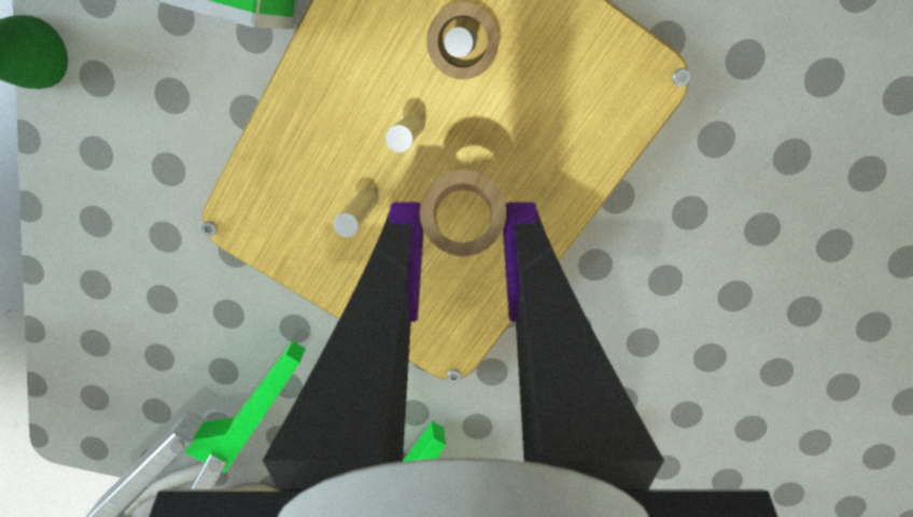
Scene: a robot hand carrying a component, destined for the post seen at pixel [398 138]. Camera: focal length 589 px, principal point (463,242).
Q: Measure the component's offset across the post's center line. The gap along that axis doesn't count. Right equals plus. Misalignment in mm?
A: 18.5 mm

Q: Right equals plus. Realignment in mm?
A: -18.5 mm

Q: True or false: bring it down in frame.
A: False

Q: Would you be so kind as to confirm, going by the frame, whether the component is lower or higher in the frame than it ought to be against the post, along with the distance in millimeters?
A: Lower, 18.9 mm

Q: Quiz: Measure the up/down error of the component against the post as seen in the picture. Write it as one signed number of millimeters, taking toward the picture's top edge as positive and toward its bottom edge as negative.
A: -18.9 mm

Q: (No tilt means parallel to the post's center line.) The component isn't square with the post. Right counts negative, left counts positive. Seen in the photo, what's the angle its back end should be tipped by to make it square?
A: 2°

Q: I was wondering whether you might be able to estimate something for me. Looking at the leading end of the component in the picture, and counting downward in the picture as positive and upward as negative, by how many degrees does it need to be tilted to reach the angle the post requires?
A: -22°
